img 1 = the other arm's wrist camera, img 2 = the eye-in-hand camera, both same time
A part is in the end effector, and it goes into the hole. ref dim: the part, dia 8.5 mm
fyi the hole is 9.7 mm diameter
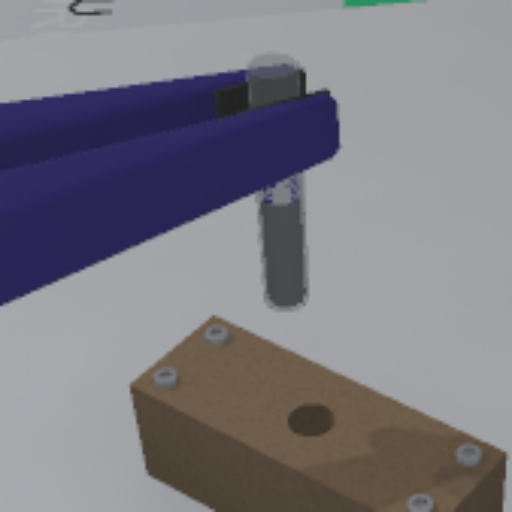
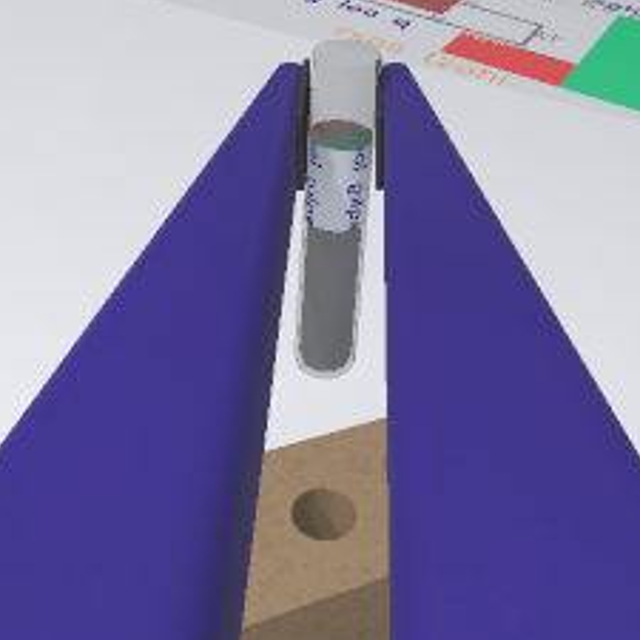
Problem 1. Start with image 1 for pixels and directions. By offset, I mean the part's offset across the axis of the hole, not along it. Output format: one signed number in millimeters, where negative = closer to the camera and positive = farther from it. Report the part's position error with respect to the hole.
1.5
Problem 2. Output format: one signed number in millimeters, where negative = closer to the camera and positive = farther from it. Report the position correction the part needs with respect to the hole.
-1.5
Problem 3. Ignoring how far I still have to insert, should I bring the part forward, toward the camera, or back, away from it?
I should bring it forward.
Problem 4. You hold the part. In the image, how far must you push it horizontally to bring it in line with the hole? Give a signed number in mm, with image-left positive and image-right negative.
-3.0 mm
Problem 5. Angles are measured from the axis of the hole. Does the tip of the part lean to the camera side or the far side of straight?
It leans to the camera side, by 2.4°.
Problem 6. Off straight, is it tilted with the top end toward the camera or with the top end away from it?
Top away
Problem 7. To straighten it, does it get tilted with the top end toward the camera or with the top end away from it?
Top toward
